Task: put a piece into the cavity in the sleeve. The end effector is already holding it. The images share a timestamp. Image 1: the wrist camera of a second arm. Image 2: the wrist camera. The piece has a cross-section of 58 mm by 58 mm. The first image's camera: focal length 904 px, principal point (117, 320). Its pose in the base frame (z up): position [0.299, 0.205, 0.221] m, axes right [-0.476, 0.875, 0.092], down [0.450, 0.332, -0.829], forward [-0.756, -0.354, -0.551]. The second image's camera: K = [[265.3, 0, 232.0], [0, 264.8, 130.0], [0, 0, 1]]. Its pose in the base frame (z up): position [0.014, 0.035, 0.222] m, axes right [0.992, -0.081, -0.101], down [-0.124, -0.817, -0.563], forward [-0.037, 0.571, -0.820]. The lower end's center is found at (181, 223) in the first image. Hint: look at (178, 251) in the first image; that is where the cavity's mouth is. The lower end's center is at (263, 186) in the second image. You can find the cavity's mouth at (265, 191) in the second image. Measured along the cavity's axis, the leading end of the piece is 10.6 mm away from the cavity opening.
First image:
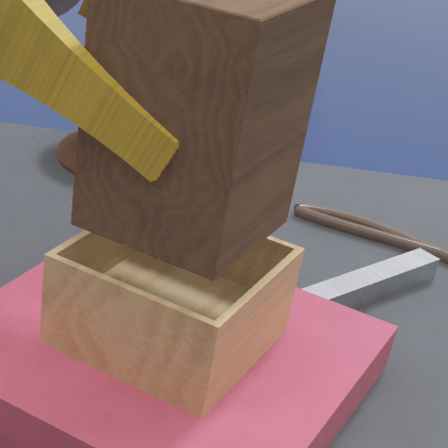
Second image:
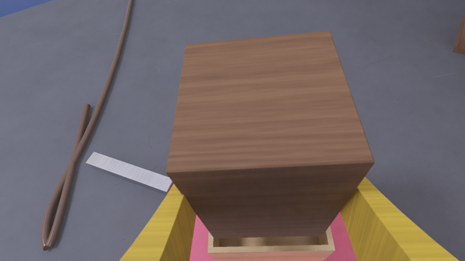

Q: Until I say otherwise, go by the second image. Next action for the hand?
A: It's lined up and straight, so slide it straight in.
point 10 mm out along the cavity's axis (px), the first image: (182, 227)
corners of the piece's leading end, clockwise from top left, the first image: (70, 224), (154, 176), (286, 222), (214, 282)
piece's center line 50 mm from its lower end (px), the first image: (201, 90)
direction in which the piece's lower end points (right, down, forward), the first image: [-0.10, 0.83, 0.54]
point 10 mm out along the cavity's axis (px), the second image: (265, 185)
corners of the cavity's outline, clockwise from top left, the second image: (216, 149), (309, 145), (328, 244), (213, 247)
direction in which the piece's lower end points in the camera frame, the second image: [0.11, 0.56, 0.82]
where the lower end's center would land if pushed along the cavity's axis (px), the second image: (263, 193)
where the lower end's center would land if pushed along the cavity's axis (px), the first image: (177, 249)
